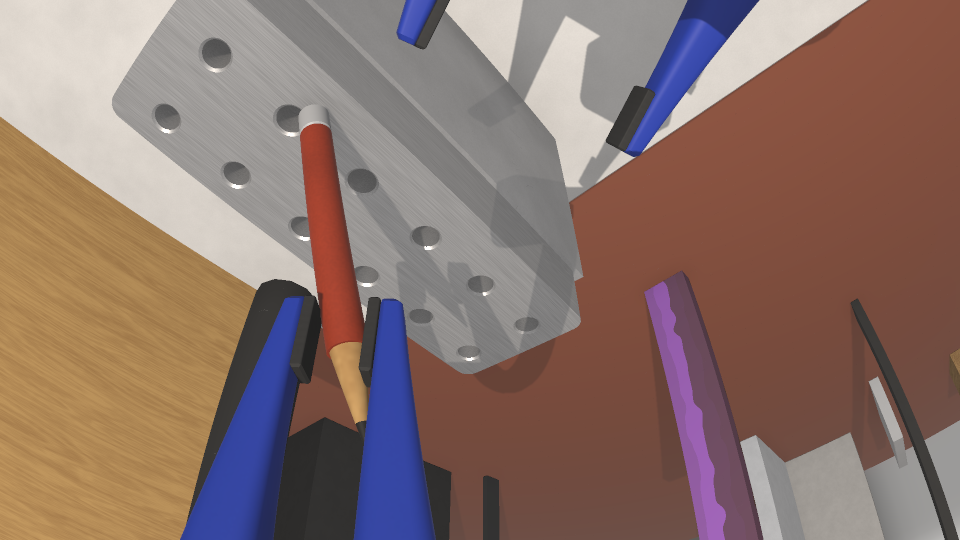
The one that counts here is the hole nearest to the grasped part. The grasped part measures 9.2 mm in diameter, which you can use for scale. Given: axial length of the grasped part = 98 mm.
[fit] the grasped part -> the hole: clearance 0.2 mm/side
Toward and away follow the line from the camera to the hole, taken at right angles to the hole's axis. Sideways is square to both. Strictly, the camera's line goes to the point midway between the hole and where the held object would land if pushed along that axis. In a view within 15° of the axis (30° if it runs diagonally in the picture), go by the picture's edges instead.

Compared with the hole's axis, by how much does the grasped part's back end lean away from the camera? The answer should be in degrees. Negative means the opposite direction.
0
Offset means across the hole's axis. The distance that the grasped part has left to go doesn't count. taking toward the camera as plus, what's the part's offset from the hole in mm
+6.7 mm
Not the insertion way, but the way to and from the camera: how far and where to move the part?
6.7 mm farther from the camera
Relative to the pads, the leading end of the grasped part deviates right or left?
Left
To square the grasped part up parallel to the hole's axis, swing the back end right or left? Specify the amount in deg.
Left, 20 deg
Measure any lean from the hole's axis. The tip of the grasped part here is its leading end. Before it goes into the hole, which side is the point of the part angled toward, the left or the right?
It's angled toward the left.
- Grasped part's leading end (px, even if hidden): x=313, y=114
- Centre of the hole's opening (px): x=290, y=120
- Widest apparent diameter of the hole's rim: 31 px
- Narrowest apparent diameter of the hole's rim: 26 px
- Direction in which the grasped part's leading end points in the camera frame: [-0.27, -0.81, 0.52]
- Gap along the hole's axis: 1.4 mm
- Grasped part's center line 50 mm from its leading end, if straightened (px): x=261, y=224
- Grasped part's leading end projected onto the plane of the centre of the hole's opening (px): x=314, y=112
